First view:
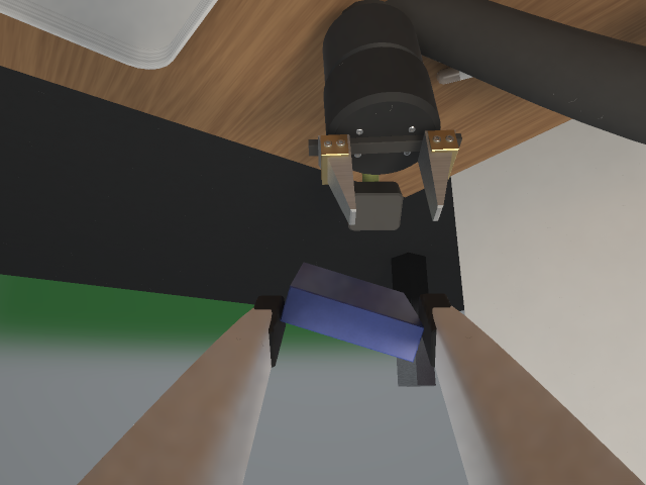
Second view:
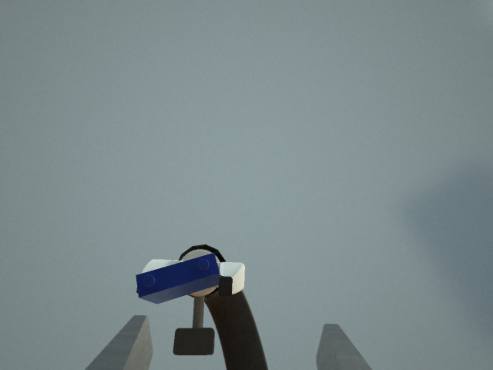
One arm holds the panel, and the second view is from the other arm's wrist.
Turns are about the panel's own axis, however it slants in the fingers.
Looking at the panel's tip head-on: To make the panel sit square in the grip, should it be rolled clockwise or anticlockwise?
Clockwise
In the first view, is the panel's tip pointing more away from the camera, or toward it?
Away
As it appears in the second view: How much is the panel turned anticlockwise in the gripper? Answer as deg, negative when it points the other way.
18
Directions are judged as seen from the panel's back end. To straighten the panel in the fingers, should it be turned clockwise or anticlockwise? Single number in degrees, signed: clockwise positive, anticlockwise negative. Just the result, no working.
-18
